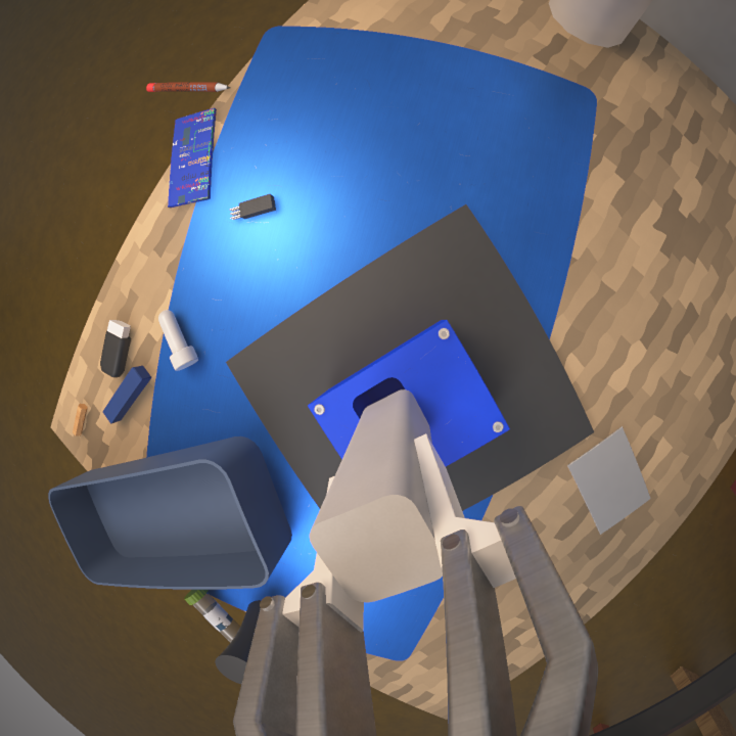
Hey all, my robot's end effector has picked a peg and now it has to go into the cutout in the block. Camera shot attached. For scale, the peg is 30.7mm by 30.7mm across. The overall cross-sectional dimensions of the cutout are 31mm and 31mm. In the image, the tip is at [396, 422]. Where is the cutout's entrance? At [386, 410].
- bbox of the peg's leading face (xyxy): [358, 385, 433, 456]

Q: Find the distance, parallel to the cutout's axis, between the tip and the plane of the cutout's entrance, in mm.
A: Unclear from nearly end-on: roughly 0 to 15 mm. A side view would help.
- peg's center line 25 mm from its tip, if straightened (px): [393, 435]
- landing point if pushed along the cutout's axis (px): [396, 421]

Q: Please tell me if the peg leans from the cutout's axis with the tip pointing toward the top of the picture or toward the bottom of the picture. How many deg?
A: 2 deg up

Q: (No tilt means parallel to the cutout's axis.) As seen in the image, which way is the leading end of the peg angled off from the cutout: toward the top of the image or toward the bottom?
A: top

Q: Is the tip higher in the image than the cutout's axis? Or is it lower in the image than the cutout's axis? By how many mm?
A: 6 mm lower

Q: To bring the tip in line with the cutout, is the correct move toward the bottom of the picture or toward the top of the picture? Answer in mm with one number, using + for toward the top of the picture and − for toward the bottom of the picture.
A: 6

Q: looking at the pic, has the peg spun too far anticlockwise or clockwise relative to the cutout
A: clockwise

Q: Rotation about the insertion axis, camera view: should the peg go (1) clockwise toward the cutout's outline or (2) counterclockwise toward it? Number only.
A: 2

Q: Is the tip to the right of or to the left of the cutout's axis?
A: right

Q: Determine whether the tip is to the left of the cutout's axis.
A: no
